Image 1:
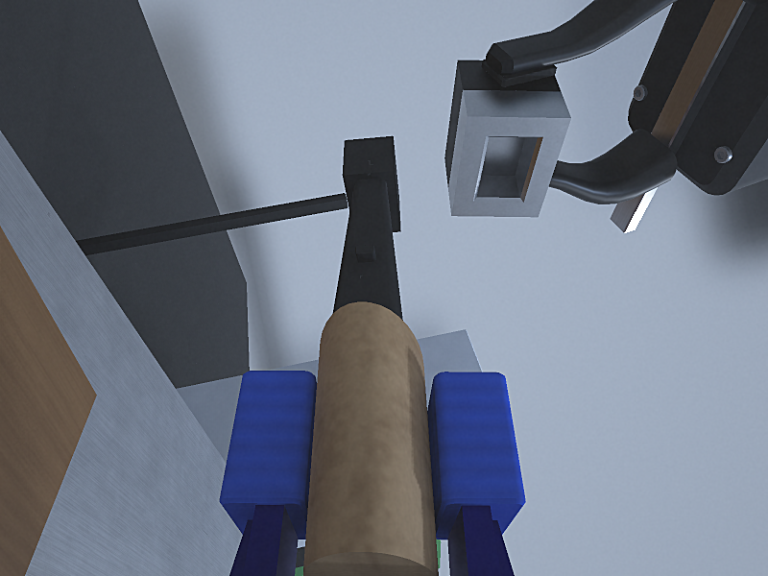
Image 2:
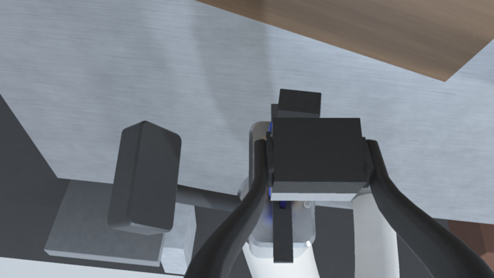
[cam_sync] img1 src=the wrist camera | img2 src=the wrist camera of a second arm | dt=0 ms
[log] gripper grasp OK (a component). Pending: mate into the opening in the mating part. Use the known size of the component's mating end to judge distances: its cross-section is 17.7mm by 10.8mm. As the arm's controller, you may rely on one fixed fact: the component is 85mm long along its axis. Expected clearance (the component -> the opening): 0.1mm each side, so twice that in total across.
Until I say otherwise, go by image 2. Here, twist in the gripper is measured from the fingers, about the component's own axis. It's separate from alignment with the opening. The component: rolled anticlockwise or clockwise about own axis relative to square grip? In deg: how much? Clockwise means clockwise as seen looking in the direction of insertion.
7° anticlockwise

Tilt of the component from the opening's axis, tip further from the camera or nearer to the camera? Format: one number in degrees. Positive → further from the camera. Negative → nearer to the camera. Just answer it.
1

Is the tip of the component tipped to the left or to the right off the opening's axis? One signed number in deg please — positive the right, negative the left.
0

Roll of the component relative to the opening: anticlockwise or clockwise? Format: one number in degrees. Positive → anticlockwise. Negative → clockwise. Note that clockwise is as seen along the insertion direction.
7

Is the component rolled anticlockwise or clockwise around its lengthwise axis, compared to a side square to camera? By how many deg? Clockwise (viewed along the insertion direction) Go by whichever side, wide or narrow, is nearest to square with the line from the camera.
7° clockwise

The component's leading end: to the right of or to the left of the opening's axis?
Left

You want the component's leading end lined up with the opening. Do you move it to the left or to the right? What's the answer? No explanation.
Right

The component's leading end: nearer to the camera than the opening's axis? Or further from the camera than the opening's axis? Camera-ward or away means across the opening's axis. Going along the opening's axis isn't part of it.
Further

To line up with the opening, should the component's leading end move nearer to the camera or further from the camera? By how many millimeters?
29 mm nearer
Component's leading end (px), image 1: (373, 168)
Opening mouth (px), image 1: (506, 171)
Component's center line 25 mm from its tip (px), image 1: (373, 247)
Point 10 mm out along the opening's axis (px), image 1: (512, 200)
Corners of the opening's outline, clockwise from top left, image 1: (489, 139), (538, 140), (520, 200), (477, 199)
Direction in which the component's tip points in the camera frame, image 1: [-0.02, -0.78, 0.63]
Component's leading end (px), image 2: (300, 101)
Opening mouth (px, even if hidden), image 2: (308, 171)
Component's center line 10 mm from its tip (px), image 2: (297, 112)
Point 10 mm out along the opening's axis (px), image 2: (305, 179)
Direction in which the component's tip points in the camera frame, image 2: [-0.01, -0.40, -0.92]
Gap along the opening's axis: 2 mm
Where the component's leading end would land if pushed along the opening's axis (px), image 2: (300, 99)
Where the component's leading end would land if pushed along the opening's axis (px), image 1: (373, 163)
